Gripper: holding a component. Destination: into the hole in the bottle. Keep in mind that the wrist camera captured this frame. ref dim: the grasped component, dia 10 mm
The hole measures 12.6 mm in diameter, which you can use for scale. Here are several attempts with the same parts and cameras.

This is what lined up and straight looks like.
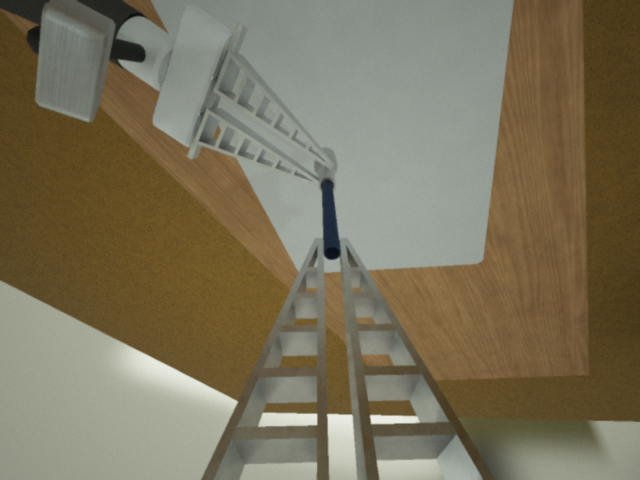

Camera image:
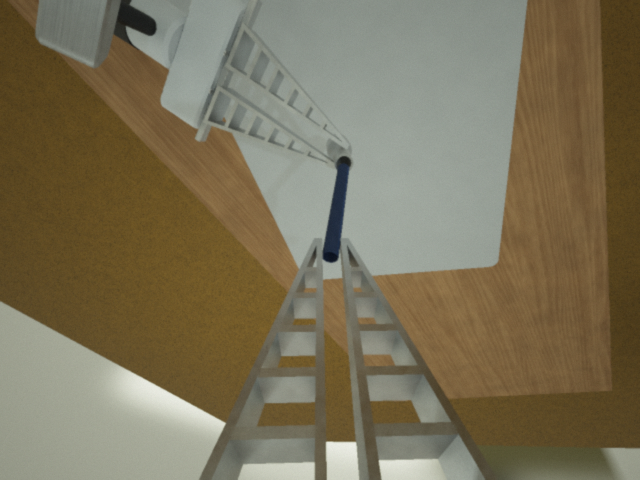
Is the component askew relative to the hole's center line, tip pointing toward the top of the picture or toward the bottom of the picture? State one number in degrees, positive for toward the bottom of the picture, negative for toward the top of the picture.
-15.8
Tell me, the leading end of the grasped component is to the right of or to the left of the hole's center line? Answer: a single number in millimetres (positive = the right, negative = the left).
0
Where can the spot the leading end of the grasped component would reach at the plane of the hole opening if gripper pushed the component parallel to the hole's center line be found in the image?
(343, 168)

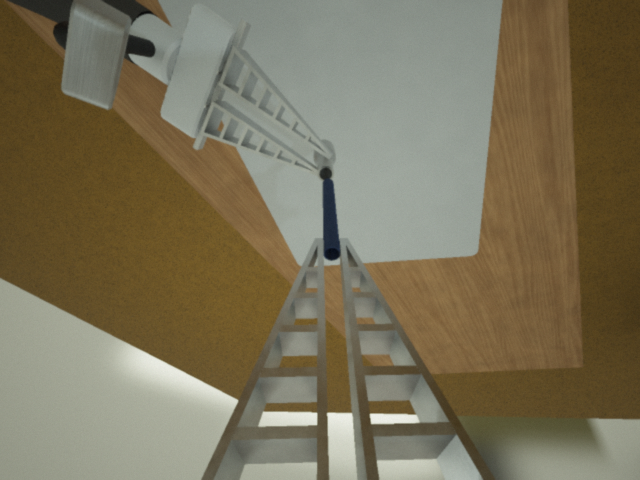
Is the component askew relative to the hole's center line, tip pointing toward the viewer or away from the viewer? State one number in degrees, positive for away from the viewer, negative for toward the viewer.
-2.4
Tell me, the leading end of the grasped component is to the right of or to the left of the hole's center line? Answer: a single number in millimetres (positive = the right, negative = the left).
1
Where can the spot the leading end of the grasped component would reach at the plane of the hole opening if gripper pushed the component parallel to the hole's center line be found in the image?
(327, 174)

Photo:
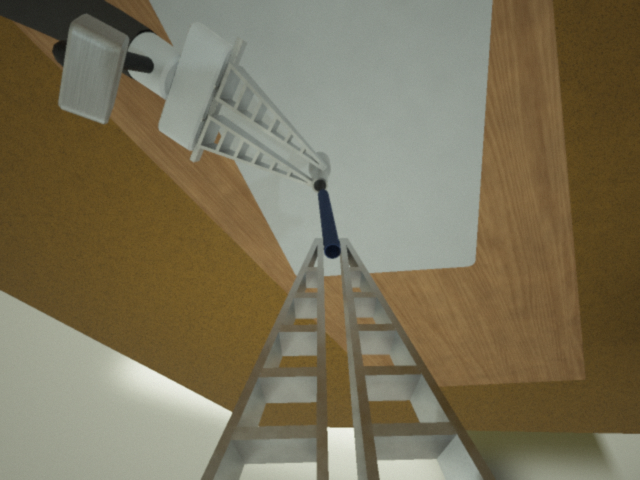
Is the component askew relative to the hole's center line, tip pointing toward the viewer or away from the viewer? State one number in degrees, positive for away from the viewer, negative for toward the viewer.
2.1
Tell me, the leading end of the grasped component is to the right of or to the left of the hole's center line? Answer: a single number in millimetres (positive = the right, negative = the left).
3
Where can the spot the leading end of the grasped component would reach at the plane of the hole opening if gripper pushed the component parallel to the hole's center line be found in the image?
(322, 186)

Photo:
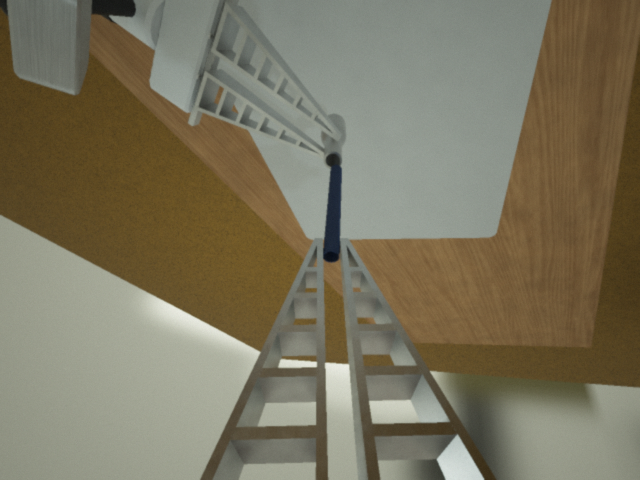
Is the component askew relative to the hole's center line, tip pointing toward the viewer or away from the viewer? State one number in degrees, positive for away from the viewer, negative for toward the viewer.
-2.8
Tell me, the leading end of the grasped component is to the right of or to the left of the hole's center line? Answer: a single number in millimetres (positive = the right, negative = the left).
3
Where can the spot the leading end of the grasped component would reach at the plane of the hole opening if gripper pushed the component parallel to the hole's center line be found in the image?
(336, 167)

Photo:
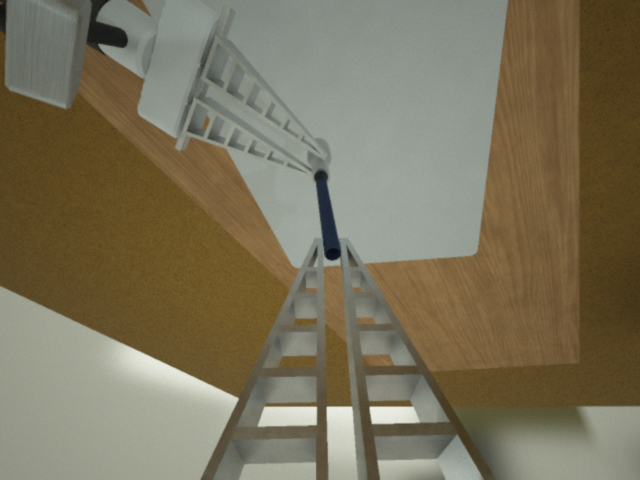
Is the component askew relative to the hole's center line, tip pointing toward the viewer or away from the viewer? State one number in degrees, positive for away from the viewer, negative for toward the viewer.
-1.6
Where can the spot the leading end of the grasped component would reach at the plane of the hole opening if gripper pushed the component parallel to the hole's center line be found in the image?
(321, 182)

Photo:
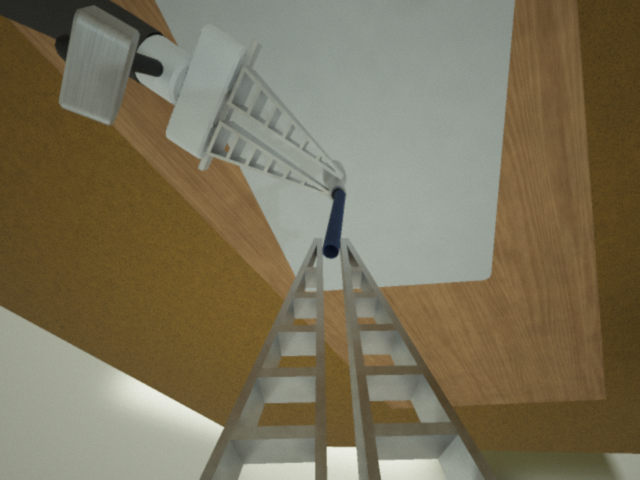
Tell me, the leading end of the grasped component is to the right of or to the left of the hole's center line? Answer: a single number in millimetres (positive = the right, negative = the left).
2
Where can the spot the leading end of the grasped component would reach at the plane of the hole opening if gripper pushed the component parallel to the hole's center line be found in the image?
(340, 194)

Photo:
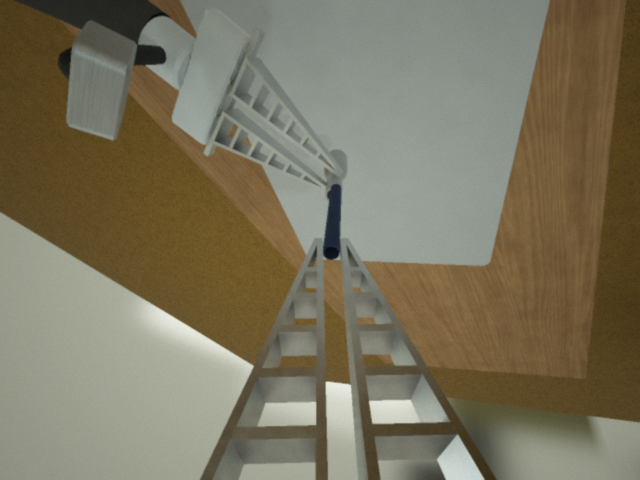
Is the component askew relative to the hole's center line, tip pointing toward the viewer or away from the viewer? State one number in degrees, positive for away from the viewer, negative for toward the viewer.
5.9
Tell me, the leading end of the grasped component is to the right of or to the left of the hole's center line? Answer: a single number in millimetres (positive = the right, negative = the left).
2
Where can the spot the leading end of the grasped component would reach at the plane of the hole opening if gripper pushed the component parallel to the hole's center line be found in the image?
(336, 185)
